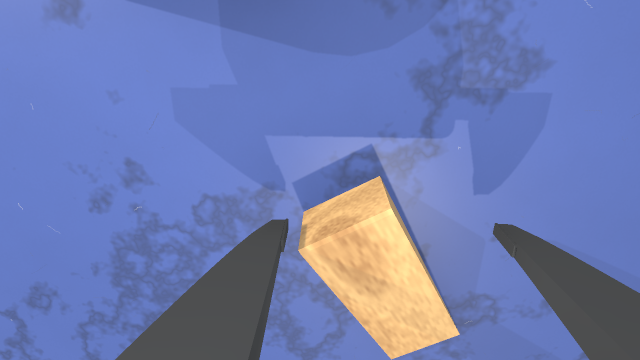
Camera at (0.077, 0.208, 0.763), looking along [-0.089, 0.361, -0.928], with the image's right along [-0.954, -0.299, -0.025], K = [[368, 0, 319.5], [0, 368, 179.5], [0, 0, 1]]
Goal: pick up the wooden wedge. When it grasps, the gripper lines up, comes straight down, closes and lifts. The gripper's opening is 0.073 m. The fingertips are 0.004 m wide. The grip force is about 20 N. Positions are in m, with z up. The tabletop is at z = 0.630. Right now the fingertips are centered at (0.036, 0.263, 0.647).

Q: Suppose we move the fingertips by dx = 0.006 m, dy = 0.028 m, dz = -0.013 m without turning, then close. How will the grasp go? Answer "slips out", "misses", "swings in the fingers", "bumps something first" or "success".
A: success

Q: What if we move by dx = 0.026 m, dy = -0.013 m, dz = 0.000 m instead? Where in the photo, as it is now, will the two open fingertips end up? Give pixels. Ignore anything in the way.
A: (226, 170) and (442, 174)

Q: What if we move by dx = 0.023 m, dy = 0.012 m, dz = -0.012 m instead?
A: (228, 217) and (413, 221)
